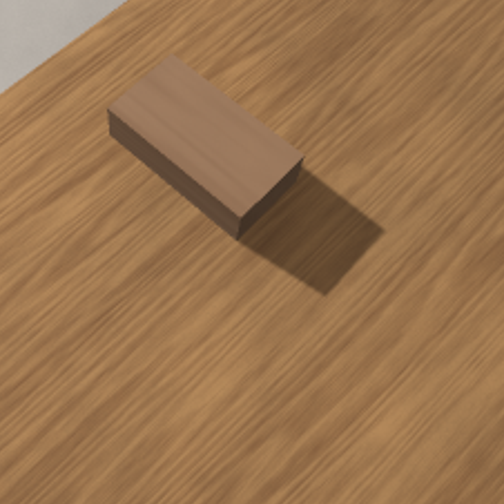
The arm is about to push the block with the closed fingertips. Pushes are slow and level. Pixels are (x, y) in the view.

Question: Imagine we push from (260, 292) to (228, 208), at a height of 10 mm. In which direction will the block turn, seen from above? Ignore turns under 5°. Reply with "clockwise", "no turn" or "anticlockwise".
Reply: no turn

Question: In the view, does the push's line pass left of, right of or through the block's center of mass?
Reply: Through it

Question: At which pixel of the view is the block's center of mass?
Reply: (203, 144)

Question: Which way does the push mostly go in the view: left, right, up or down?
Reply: up
